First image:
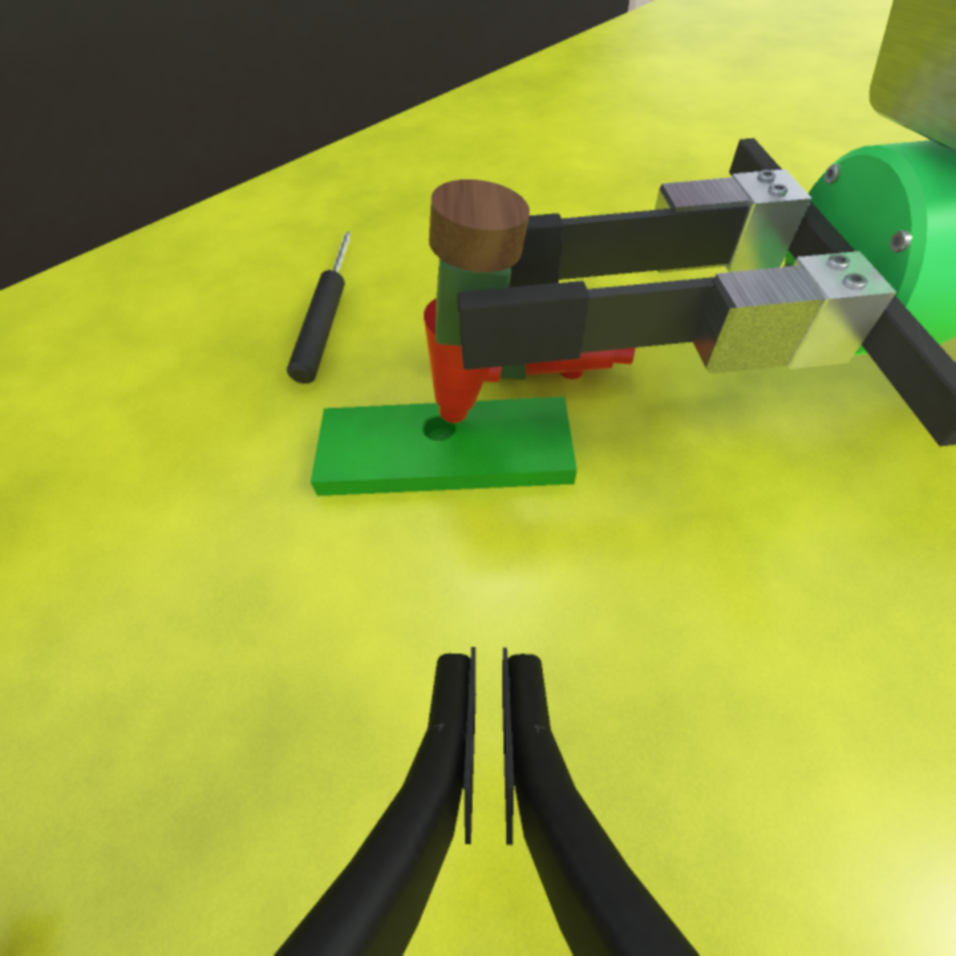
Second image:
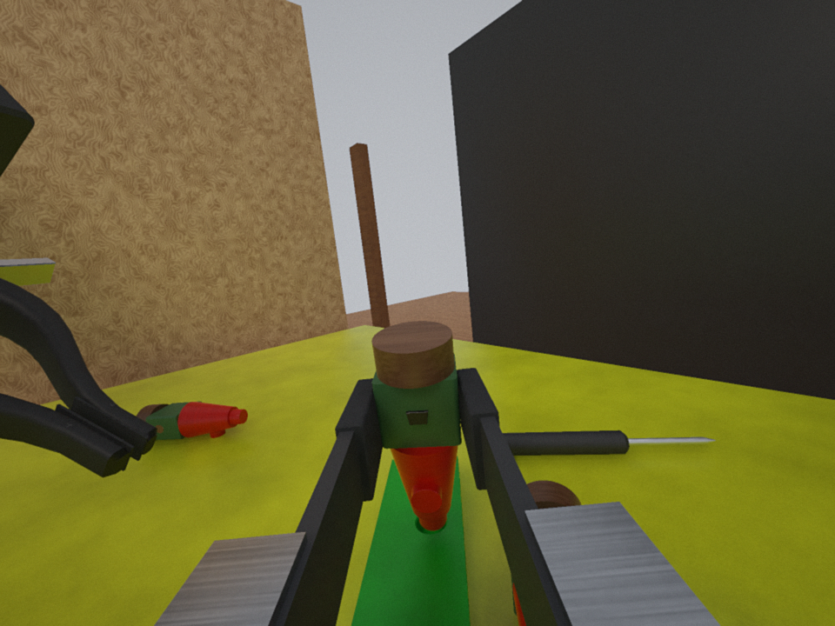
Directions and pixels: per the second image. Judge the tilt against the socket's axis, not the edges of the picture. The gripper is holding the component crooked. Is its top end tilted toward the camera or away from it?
toward

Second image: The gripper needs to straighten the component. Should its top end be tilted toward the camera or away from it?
away

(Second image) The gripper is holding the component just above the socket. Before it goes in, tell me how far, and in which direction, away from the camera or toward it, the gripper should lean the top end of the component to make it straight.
10 degrees, away from the camera

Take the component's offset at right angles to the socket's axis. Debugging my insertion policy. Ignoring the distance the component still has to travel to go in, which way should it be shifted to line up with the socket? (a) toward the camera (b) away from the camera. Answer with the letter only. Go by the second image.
b

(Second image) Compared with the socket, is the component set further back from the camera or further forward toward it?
Further forward

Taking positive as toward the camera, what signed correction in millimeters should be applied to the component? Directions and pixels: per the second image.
-5.5 mm

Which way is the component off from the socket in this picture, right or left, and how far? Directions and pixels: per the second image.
Right, 0.8 mm
